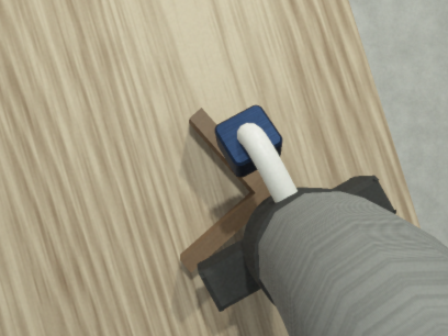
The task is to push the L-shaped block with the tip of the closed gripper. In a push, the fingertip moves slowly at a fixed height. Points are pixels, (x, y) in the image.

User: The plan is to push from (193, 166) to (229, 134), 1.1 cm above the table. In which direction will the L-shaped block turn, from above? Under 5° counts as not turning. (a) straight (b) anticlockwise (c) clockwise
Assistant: c
